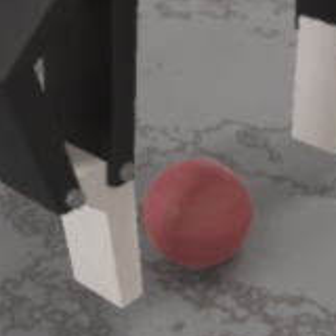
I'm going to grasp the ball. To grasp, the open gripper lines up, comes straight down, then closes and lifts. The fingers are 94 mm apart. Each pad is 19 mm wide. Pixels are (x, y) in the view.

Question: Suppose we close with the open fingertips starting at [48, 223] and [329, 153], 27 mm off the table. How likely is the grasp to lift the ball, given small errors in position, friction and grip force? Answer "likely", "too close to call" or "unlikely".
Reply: too close to call
